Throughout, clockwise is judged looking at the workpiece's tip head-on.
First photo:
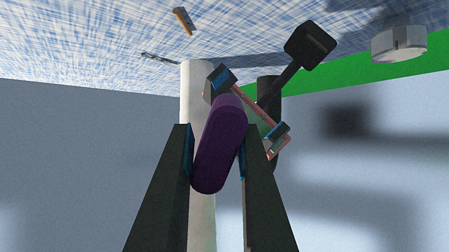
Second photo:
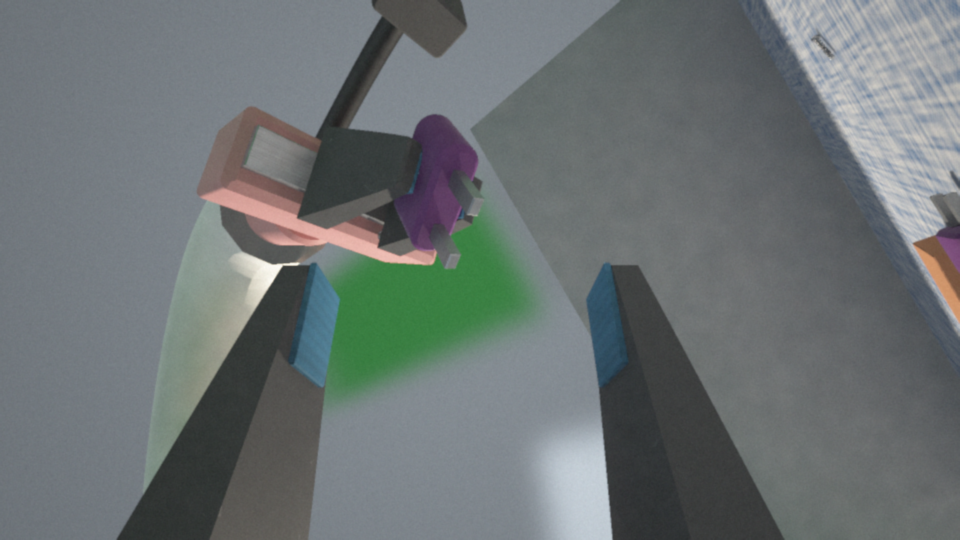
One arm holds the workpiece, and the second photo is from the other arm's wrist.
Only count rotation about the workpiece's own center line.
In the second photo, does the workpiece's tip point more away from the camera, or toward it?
toward

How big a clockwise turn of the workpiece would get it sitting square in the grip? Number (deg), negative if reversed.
+19

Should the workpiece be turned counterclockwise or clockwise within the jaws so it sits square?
clockwise
